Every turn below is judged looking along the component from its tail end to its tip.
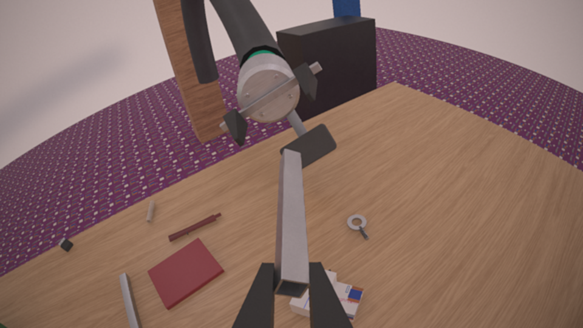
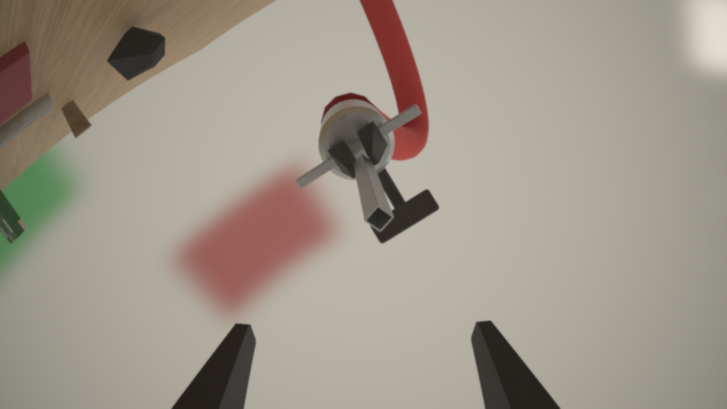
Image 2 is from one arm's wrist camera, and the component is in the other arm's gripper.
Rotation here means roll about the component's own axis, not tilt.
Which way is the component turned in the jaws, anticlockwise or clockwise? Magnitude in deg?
19° clockwise
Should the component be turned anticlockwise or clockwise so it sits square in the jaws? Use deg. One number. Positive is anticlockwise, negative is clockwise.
+19
